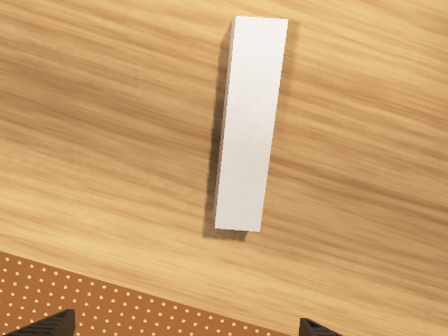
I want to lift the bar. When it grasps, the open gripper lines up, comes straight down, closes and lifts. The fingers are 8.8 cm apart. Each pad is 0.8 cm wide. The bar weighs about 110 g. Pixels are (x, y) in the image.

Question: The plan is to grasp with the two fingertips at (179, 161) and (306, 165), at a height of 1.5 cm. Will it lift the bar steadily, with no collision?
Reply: Yes
